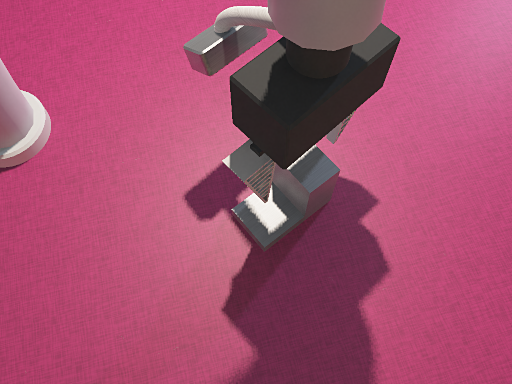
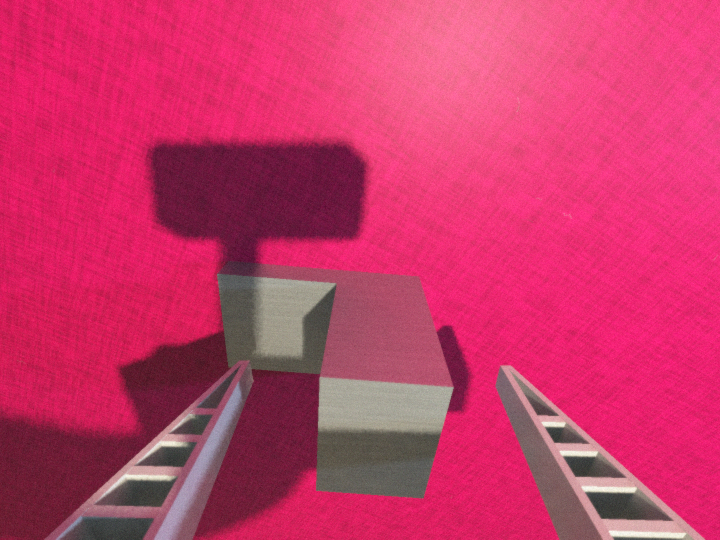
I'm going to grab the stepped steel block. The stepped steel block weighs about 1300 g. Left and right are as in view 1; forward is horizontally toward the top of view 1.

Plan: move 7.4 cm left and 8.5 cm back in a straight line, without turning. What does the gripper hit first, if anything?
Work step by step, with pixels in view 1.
Path of the gripper's tip: (298, 168) to (219, 252)
Height above the table: 4.6 cm to 4.6 cm
After 2.5 cm, a finger hits the stepped steel block at (312, 141).
Answer: The stepped steel block
